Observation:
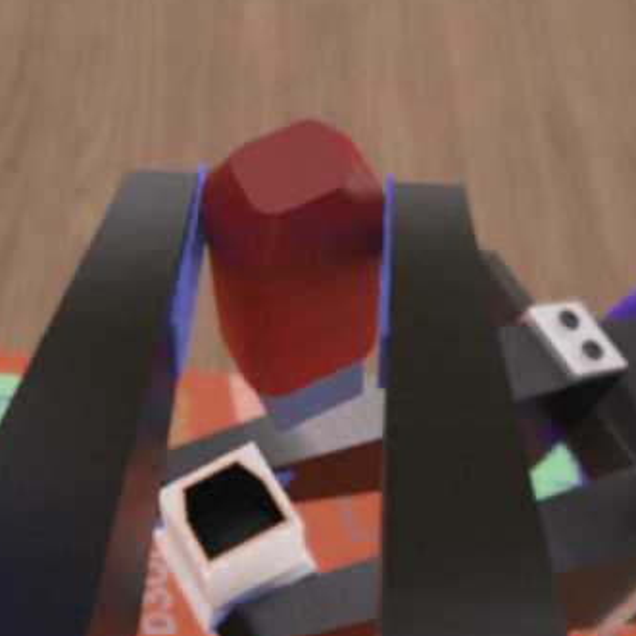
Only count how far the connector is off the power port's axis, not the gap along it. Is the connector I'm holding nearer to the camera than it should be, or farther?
It's farther than it should be.

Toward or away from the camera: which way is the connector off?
Away from the camera

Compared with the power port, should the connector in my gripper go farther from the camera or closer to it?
It should go closer to the camera.

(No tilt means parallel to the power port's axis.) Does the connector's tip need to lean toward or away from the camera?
It needs to lean toward the camera.

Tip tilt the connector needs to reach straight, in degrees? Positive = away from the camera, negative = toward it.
-2°

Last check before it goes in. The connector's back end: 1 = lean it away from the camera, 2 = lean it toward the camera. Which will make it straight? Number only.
1

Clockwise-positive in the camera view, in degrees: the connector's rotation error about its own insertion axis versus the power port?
3°

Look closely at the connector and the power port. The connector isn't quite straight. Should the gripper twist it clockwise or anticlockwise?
anticlockwise

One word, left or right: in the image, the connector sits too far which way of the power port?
right
